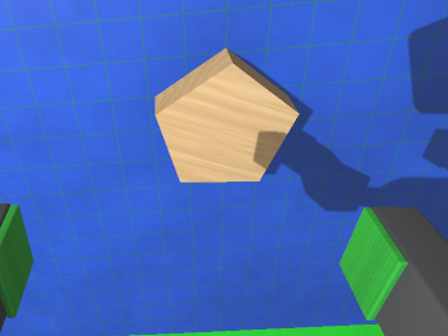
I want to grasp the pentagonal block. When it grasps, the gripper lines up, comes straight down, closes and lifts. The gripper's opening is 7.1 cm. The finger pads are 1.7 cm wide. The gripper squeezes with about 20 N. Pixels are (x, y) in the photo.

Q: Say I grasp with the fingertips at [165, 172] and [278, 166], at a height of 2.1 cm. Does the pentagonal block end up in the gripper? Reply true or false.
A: true
